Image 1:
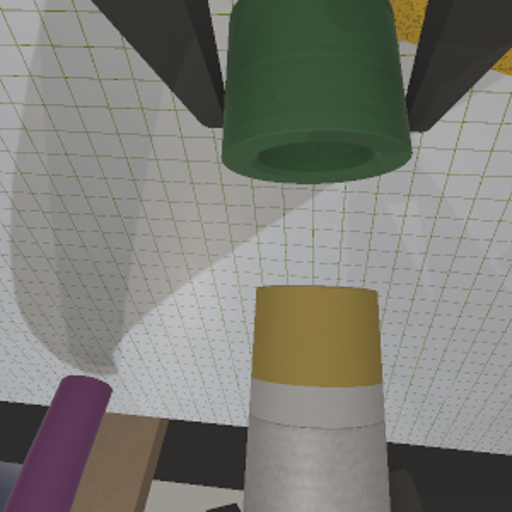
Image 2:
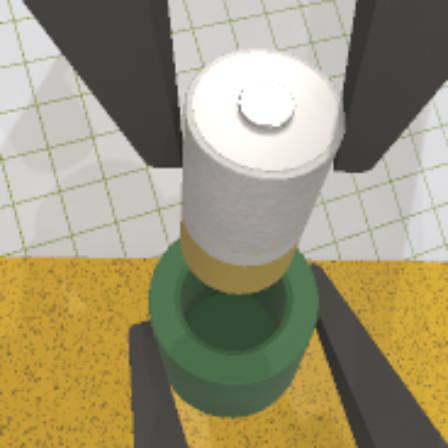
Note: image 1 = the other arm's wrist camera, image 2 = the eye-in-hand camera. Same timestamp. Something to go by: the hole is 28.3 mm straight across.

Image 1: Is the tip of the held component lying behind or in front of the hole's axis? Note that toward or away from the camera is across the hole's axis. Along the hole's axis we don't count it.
Behind
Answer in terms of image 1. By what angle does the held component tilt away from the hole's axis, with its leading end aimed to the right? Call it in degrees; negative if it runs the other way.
2
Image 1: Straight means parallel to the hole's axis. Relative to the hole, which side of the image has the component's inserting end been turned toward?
Right
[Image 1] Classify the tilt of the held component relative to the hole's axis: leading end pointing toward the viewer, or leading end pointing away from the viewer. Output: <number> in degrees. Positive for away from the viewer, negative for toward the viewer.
3
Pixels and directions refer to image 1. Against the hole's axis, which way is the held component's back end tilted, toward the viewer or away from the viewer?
Toward
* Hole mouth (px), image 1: (315, 162)
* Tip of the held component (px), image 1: (316, 288)
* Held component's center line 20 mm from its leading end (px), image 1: (316, 400)
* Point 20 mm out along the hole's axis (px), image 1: (319, 251)
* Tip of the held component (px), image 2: (237, 239)
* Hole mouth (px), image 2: (233, 294)
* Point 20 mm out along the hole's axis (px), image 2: (236, 262)
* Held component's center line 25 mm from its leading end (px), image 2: (249, 184)
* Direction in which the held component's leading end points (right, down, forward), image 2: [-0.08, 0.56, 0.82]
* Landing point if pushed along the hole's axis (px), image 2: (233, 286)
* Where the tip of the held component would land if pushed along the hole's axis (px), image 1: (312, 165)
